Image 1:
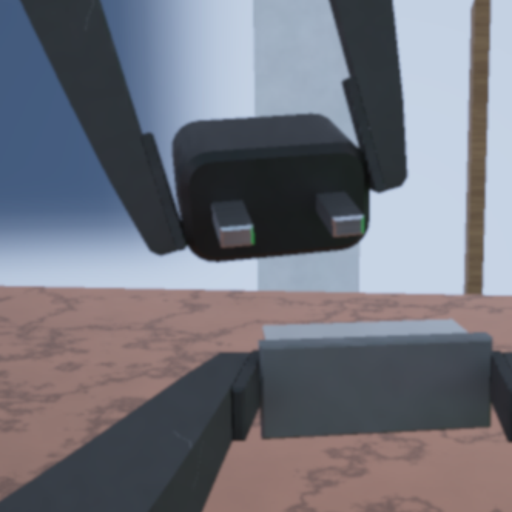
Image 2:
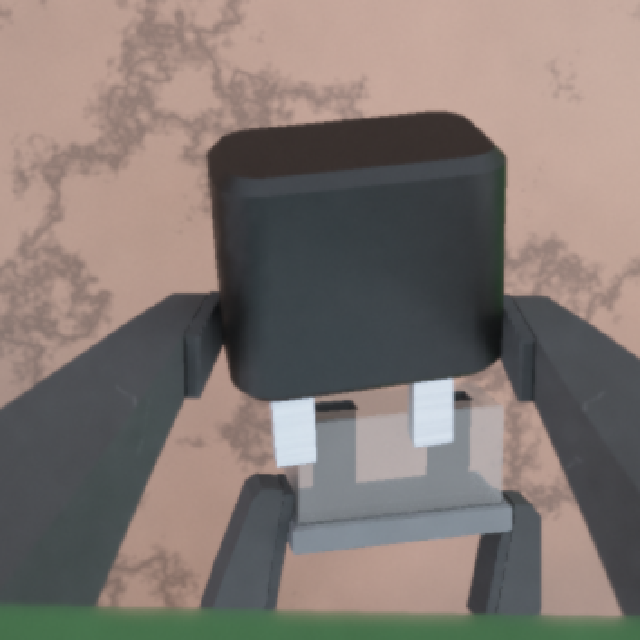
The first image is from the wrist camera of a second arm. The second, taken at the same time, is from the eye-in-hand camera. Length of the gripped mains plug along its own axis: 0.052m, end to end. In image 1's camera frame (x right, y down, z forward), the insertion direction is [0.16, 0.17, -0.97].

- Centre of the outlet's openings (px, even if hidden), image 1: [358, 355]
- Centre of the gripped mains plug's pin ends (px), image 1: [293, 231]
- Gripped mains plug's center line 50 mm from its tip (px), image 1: [258, 166]
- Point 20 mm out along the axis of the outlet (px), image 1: [345, 333]
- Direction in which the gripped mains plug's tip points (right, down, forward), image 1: [0.25, 0.37, -0.89]
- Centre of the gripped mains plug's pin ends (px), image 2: [363, 449]
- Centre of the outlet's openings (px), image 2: [392, 401]
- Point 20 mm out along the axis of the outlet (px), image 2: [393, 295]
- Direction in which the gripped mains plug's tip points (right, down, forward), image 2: [0.04, 0.92, 0.38]
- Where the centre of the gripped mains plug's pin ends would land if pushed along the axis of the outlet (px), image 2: [363, 459]
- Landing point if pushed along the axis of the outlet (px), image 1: [294, 232]

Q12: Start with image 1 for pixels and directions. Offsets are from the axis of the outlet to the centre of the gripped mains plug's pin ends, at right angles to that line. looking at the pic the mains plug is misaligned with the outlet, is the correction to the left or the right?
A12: to the right

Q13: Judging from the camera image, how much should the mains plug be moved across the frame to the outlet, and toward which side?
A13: 12 mm toward the right

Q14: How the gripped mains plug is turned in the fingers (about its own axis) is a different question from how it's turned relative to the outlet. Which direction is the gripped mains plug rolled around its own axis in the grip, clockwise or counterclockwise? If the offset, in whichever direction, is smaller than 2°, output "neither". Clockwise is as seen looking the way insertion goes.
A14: Counterclockwise

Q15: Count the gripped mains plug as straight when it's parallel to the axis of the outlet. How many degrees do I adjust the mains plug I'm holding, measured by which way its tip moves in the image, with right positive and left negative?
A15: -5°

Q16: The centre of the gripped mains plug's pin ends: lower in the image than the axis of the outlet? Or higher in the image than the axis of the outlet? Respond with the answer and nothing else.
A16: Higher

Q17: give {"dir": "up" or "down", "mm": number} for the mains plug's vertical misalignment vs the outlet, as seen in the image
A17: {"dir": "up", "mm": 25}

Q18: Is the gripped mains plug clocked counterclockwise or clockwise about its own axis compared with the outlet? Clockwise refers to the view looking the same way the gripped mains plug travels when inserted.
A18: Clockwise

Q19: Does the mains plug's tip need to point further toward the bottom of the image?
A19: No

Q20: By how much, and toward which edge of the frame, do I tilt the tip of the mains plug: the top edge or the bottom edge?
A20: 12° toward the top edge

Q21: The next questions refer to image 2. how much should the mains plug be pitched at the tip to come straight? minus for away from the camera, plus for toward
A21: +13°

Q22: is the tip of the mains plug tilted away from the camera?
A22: yes

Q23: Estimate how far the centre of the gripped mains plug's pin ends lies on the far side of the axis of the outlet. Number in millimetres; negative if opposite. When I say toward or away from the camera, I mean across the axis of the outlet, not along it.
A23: -27

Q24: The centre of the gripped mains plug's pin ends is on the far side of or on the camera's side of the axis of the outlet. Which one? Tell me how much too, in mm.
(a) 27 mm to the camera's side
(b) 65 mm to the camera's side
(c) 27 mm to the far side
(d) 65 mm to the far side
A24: a
